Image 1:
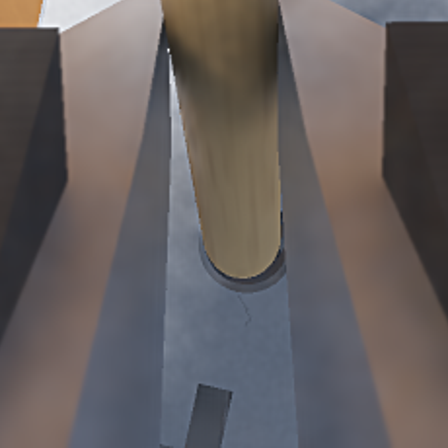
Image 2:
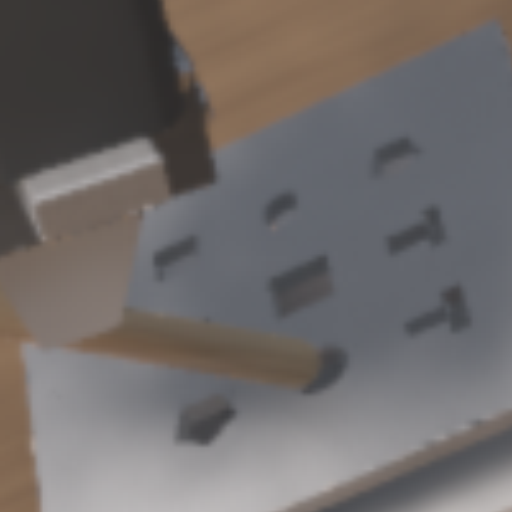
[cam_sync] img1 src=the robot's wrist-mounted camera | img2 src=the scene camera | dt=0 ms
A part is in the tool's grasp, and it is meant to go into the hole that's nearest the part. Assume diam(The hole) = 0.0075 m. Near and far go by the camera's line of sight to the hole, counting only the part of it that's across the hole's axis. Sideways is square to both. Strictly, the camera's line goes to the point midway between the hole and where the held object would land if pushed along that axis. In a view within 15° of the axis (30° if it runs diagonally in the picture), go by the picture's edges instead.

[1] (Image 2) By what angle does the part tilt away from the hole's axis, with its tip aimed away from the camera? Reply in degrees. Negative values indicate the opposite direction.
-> +2
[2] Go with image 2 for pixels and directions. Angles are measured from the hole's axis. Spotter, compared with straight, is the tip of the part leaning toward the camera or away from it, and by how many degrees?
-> Away from the camera, 2°
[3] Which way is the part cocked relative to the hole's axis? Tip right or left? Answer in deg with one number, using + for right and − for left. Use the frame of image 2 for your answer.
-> +40
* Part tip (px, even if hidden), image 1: (243, 247)
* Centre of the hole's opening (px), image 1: (246, 244)
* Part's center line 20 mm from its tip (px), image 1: (234, 161)
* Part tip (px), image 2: (315, 366)
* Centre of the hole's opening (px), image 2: (318, 369)
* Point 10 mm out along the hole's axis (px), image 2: (288, 319)
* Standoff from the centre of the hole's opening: 0.9 mm
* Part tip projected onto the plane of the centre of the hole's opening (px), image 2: (318, 371)
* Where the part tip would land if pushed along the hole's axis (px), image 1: (243, 242)
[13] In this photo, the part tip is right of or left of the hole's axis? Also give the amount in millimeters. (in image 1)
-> 0.3 mm left
